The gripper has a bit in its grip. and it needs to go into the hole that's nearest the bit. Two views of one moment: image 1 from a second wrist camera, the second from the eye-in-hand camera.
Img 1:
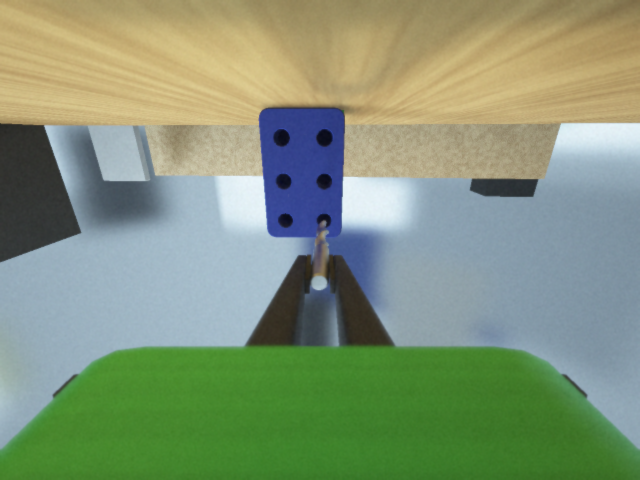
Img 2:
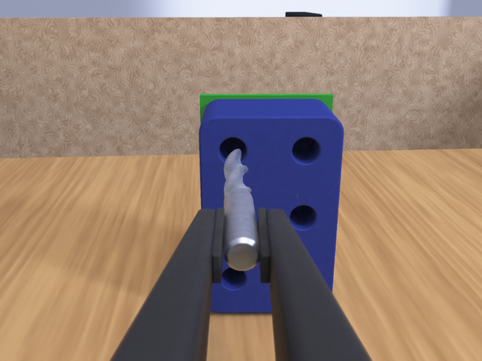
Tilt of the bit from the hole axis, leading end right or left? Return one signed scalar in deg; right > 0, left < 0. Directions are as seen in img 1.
1
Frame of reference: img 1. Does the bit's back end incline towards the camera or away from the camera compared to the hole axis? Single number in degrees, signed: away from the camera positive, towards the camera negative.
1
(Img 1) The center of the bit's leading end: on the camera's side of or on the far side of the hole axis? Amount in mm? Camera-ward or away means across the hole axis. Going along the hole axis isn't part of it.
0 mm
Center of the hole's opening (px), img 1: [324, 220]
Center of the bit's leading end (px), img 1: [323, 225]
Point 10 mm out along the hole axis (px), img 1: [324, 224]
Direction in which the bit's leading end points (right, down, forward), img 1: [0.03, -0.37, 0.93]
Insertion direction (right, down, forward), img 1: [0.01, -0.36, 0.93]
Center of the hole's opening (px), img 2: [232, 151]
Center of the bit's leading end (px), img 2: [235, 159]
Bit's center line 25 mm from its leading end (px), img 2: [236, 180]
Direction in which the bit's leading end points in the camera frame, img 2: [-0.03, -0.33, 0.94]
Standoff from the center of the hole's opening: 12 mm
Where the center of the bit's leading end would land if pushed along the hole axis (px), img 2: [235, 150]
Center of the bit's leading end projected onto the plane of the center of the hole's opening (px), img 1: [323, 220]
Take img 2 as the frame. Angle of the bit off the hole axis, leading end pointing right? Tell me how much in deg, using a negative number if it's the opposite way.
-1
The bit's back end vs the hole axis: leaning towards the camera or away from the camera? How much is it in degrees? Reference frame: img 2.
1° towards
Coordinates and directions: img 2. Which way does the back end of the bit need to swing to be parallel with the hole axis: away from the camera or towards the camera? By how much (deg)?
1° away
